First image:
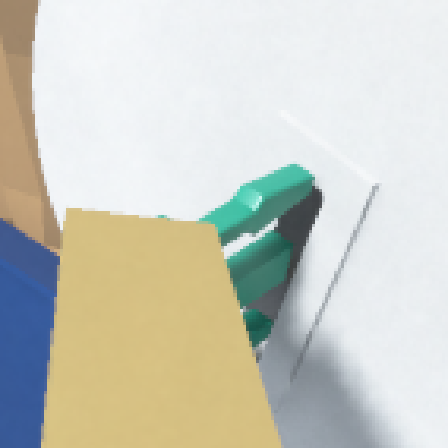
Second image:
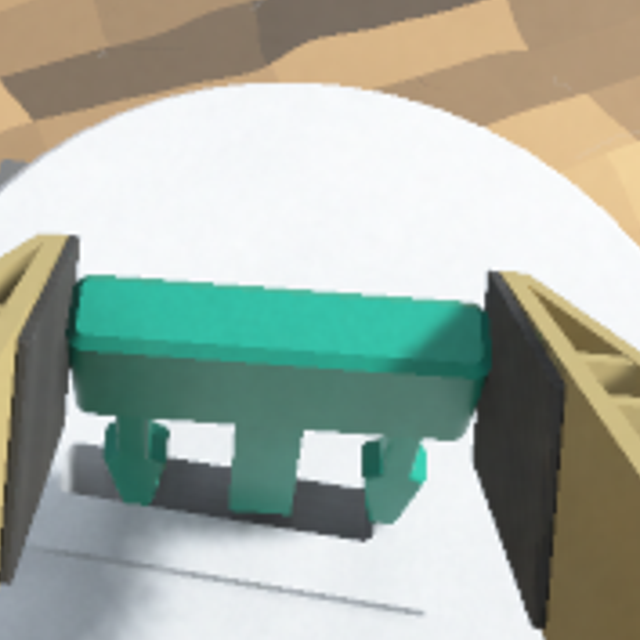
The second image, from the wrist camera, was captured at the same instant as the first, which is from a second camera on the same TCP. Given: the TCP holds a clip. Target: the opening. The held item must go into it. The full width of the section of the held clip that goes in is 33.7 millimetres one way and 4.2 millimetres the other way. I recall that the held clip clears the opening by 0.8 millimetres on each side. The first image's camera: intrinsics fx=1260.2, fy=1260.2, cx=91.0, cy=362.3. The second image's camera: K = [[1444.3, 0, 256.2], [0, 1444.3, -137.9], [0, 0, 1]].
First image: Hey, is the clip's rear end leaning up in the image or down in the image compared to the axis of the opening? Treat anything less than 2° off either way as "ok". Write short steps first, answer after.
Leading end at (280,253)
10 mm back along its center line: (238,281)
If it were straight, that would be at (234,278)
The difference has a component of 4.9 px down in the image
At about 7.03 px/mm, that's 4.9 / 7.03 = 0.7 mm
Its rear end leans asin(0.7 / 10) = 4° that way, so its leading end points up in the image
Answer: down
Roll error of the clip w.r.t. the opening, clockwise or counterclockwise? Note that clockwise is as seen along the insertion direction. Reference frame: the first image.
counterclockwise
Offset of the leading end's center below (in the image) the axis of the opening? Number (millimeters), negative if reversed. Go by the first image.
-2.4
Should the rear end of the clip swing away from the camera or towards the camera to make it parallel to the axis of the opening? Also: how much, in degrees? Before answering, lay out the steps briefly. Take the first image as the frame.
Leading end at (280,253)
10 mm back along its center line: (238,281)
If it were straight, that would be at (234,278)
The difference has a component of 1.8 px towards the camera
At about 4.66 px/mm, that's 1.8 / 4.66 = 0.4 mm
Its rear end leans asin(0.4 / 10) = 2° that way, so its leading end points away from the camera
Answer: away, 2°
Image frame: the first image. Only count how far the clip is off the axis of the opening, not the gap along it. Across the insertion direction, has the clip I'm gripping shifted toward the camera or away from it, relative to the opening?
It has shifted toward the camera.
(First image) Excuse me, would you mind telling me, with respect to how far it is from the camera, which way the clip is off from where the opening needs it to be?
Too near the camera
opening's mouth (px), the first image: (275,274)
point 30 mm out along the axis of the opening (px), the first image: (131,351)
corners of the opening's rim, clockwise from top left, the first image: (296,171), (326,194), (256,366), (231,343)
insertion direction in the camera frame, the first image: [0.74, -0.39, 0.55]
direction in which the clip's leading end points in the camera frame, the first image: [0.68, -0.44, 0.58]
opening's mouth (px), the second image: (217,491)
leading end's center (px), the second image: (260,494)
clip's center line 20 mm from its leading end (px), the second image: (268,423)
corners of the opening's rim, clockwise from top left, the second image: (68,440), (377,491), (373,543), (56,490)
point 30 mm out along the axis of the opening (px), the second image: (228,355)
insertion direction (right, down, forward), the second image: [-0.05, 0.73, 0.68]
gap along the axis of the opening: 1.0 mm
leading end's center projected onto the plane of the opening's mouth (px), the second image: (259,498)
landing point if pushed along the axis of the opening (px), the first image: (284,251)
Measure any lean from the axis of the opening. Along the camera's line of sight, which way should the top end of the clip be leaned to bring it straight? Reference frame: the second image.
Away from the camera
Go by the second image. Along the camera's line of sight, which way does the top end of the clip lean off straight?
Toward the camera
